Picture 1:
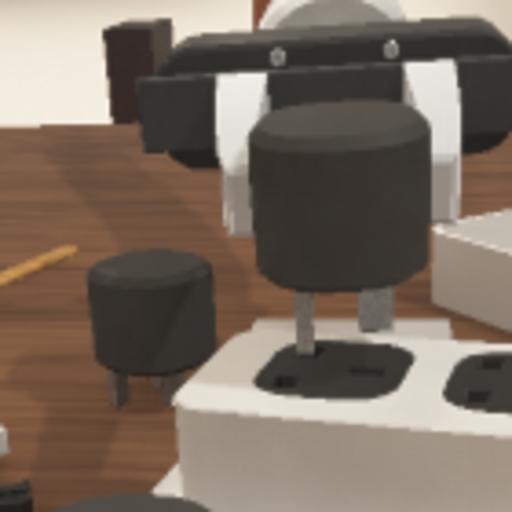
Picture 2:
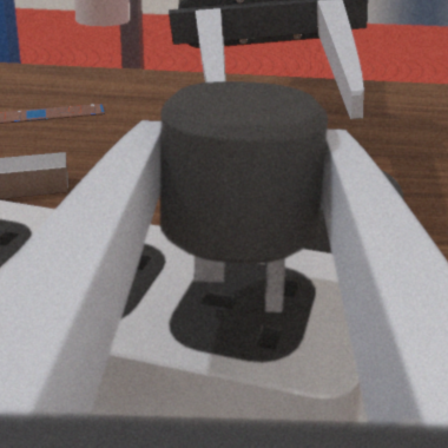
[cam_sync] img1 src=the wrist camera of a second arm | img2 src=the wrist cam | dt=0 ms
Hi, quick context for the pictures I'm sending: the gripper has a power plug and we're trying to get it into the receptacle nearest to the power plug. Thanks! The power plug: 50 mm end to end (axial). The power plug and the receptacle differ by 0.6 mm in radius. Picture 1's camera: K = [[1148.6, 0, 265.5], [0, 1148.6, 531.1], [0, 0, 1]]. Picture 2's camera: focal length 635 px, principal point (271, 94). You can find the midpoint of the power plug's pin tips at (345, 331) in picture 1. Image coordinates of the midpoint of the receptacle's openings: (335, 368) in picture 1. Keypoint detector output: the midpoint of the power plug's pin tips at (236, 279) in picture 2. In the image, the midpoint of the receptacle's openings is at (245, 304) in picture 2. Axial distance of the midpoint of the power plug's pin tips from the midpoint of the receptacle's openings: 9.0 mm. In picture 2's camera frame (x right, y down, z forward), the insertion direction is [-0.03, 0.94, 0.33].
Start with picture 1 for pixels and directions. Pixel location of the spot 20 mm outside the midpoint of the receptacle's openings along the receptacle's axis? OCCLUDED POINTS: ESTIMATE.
(334, 289)

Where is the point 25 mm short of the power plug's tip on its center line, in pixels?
(341, 230)

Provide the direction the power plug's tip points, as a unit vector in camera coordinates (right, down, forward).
[0.07, 0.86, 0.51]

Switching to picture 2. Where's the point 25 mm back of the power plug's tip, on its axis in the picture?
(241, 194)

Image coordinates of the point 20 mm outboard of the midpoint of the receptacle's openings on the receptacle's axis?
(246, 241)

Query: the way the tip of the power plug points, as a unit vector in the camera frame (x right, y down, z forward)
[-0.06, 0.96, 0.28]

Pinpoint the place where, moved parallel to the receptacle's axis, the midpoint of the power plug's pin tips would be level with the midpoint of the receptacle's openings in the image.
(236, 308)

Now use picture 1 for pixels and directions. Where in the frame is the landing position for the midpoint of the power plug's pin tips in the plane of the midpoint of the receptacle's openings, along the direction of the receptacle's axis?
(345, 366)

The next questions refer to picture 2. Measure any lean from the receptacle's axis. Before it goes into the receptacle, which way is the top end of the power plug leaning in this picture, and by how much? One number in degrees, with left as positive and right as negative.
-2°

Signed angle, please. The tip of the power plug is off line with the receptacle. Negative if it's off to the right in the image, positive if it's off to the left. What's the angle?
2°

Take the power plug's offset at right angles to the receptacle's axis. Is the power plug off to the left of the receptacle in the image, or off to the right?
It's off to the left.

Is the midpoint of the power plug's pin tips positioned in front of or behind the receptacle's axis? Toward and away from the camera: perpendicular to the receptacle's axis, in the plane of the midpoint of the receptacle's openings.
in front

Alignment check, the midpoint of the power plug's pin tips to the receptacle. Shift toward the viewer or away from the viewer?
away

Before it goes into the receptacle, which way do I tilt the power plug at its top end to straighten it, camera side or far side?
Camera side

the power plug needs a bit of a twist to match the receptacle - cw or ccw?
cw

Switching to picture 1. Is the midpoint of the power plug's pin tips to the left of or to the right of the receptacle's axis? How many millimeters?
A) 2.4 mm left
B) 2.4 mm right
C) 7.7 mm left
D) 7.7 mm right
B

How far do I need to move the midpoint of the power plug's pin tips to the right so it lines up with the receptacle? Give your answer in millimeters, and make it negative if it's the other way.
-2.4

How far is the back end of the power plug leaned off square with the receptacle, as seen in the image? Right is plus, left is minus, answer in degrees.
-2°

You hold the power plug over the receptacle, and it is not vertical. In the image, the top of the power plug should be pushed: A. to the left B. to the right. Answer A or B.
B
